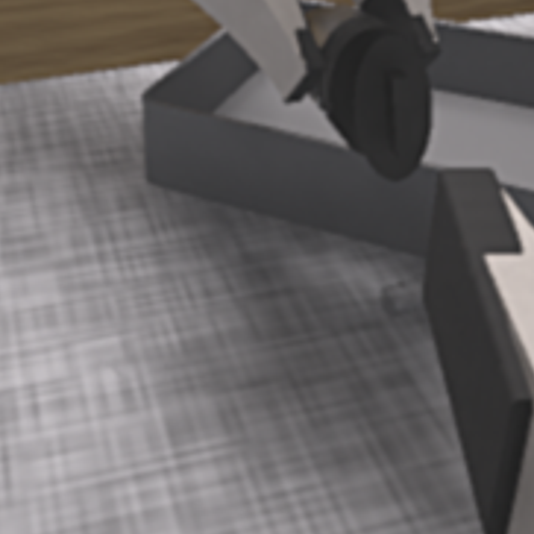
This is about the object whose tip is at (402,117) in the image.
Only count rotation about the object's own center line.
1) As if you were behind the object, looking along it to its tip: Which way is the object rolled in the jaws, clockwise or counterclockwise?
Clockwise
